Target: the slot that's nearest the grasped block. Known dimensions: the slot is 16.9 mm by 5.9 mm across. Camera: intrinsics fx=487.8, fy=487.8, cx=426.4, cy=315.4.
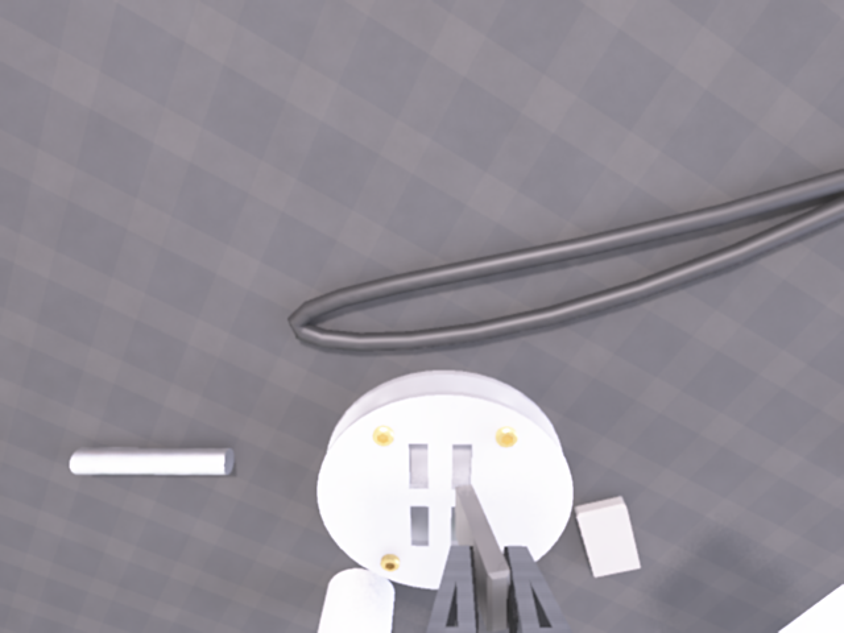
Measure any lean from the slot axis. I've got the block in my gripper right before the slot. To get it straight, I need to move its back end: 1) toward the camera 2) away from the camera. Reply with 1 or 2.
2
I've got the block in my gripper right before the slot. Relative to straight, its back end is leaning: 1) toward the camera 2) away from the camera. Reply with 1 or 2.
1
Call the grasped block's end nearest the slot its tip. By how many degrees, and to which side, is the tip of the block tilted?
12.2° to the left
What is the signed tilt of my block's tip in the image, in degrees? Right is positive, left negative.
-12.2°
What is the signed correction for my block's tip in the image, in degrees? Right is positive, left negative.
12.2°
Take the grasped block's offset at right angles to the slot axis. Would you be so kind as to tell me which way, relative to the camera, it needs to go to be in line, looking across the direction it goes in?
Toward the camera
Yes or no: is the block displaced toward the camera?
No
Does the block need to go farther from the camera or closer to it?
Closer to the camera, by 3.3 mm.
